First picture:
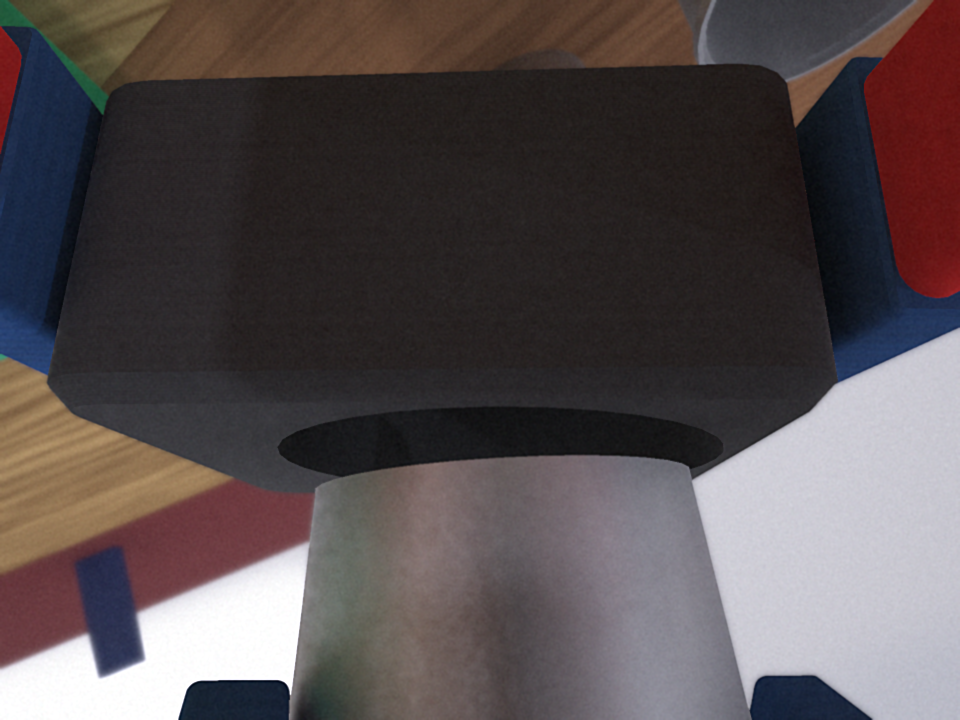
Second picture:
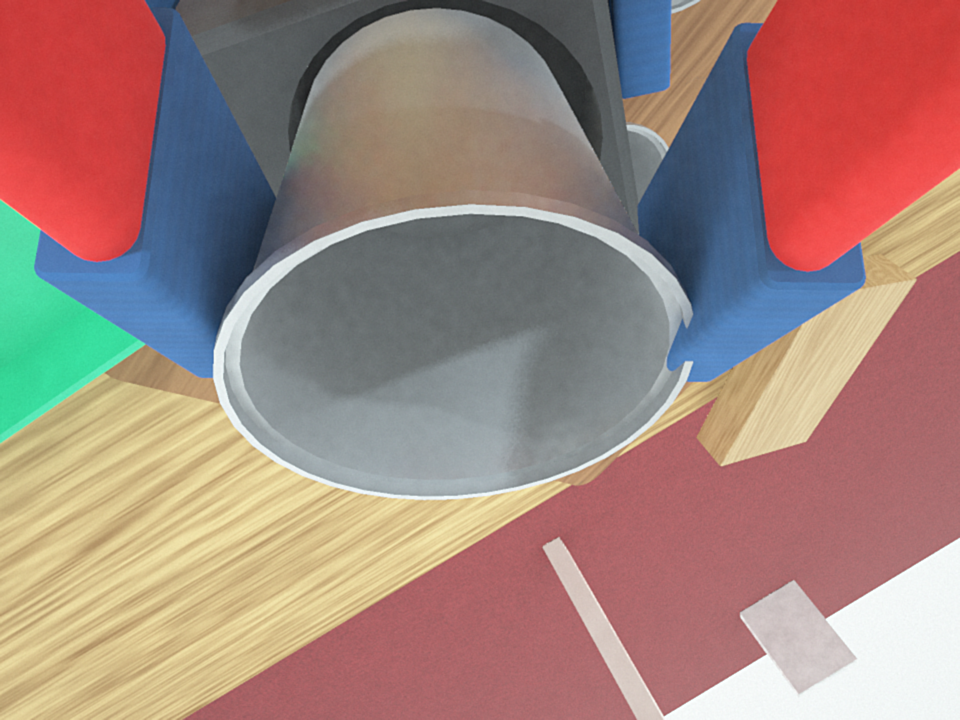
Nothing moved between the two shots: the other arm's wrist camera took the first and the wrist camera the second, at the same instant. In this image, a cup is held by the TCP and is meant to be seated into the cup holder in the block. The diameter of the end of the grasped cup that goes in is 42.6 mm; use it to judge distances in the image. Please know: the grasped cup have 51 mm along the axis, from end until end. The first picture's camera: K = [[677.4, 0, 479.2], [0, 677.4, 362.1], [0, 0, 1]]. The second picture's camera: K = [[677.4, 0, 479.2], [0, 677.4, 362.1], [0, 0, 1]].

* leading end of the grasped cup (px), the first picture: (501, 485)
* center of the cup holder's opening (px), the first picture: (499, 460)
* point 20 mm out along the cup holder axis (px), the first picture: (499, 627)
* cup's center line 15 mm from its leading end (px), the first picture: (509, 621)
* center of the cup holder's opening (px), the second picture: (447, 158)
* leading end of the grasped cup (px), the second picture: (436, 140)
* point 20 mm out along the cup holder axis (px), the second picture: (448, 232)
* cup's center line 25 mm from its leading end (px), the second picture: (446, 242)
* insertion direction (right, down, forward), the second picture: [-0.04, -0.78, 0.62]
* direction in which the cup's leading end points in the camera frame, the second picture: [-0.10, -0.79, 0.61]
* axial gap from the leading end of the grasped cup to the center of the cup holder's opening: 4 mm
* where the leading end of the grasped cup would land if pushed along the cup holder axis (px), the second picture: (436, 126)
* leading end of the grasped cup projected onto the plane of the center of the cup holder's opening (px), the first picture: (501, 450)
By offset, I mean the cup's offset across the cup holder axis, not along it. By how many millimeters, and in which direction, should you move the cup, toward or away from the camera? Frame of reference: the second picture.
6 mm away from the camera
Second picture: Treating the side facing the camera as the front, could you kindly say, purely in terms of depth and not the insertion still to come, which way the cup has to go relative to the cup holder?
Toward the back
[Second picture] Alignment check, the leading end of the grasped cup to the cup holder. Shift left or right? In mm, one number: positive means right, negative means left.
2
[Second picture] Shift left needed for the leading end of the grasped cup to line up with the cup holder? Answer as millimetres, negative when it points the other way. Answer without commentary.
-2
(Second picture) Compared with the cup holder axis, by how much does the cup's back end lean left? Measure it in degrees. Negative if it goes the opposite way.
-3
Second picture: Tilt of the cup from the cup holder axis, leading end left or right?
left
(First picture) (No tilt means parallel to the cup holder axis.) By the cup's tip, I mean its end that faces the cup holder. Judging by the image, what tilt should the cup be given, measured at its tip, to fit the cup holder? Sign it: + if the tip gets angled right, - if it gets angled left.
3°
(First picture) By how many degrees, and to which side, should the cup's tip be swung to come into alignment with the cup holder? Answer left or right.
3 degrees, right
